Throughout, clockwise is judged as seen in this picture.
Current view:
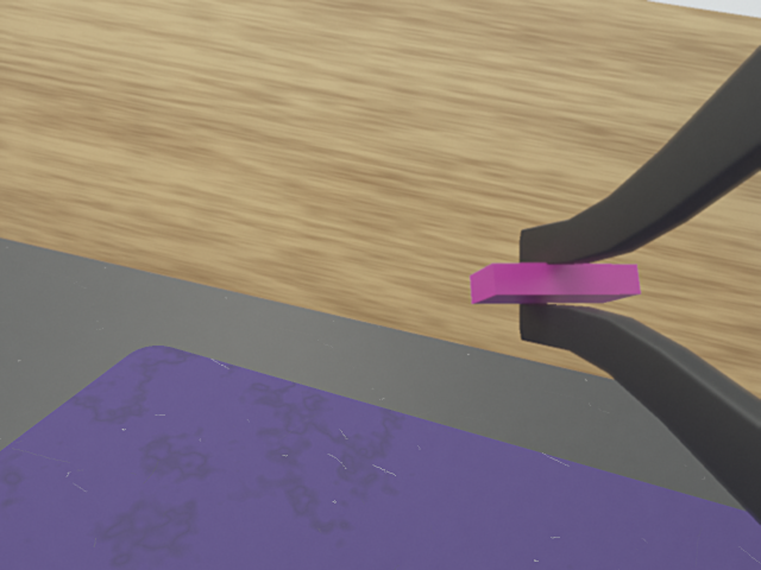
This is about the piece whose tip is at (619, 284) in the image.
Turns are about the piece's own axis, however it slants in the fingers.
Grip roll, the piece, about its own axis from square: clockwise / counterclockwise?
Counterclockwise
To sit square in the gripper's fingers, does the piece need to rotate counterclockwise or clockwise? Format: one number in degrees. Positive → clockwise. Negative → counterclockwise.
11
